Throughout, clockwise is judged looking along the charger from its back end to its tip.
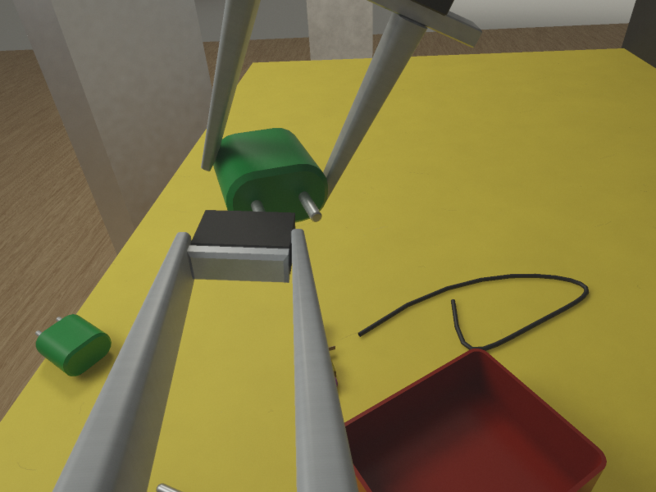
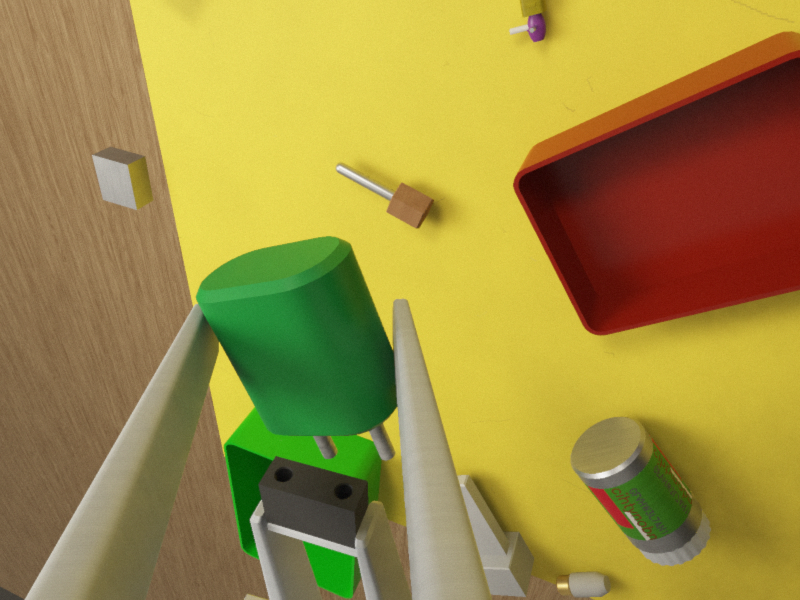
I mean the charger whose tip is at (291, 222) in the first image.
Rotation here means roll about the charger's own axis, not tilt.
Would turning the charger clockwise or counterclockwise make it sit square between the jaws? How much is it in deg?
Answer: 24 deg counterclockwise
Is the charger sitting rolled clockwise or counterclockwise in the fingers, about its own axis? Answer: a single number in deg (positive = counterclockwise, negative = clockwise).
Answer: -24
